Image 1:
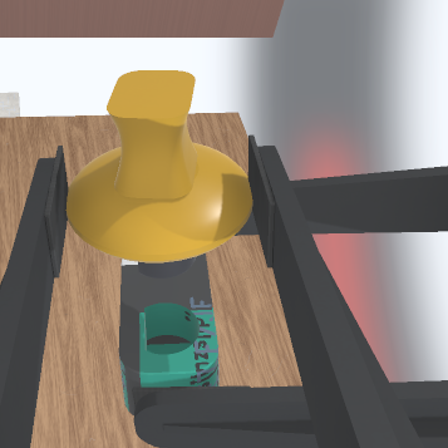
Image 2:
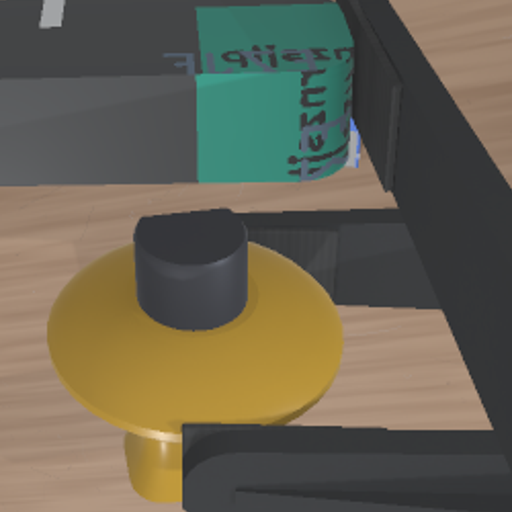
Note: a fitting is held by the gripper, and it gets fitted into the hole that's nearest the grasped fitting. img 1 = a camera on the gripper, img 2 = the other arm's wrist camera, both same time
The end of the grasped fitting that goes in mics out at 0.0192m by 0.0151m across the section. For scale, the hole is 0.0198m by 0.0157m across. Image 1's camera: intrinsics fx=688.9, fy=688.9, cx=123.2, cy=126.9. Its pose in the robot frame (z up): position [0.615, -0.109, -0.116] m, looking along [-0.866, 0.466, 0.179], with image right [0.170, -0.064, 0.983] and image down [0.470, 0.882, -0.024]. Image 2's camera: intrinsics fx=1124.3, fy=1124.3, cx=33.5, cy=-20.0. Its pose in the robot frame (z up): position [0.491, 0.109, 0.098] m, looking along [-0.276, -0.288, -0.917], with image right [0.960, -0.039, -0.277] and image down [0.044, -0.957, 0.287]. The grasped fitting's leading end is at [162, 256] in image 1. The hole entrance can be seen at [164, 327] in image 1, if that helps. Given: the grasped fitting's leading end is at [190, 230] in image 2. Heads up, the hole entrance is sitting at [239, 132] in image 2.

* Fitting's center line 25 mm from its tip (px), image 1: [157, 182]
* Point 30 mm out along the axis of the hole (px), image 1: [159, 244]
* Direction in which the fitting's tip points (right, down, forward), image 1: [0.08, 0.87, 0.49]
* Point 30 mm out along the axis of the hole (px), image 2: [239, 280]
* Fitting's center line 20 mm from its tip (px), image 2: [192, 323]
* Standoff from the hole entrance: 19.0 mm
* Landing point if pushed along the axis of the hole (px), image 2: [187, 134]
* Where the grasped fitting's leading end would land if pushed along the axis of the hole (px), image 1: [165, 306]
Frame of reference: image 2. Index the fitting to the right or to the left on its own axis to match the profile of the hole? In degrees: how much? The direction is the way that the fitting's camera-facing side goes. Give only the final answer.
8.9° left
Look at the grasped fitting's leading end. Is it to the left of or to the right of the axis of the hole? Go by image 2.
Left
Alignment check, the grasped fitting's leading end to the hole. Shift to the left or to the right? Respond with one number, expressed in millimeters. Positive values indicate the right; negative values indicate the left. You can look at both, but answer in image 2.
8.2
